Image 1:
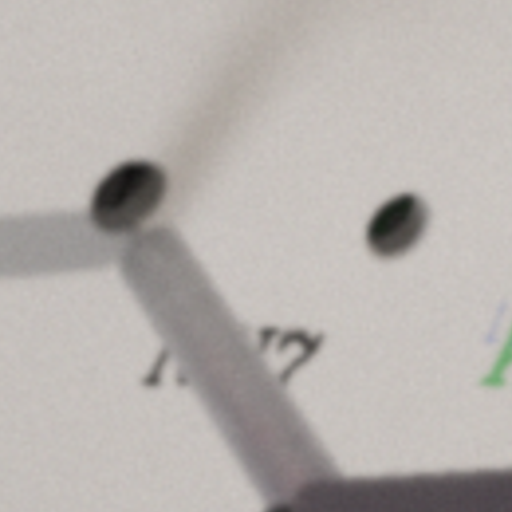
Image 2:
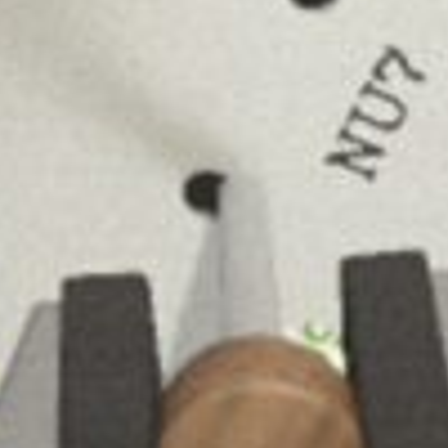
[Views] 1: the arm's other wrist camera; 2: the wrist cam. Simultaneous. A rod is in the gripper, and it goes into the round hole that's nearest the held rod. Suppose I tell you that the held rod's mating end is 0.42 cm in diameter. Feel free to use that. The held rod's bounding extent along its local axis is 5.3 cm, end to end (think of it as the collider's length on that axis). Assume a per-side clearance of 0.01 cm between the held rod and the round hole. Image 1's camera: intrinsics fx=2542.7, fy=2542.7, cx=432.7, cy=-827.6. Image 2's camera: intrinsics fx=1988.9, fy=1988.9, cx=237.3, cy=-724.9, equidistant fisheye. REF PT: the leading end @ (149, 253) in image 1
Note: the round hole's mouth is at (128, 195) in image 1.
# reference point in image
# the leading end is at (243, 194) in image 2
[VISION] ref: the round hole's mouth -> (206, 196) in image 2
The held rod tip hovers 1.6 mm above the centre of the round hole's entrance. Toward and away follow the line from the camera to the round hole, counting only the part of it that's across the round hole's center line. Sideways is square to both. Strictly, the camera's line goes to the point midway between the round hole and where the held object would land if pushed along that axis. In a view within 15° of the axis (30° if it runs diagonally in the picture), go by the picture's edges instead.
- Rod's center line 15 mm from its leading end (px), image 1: (263, 426)
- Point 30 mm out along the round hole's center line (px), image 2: (211, 332)
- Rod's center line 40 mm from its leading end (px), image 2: (255, 388)
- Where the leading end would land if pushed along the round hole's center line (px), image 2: (242, 188)
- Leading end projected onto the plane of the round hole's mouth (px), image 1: (138, 235)
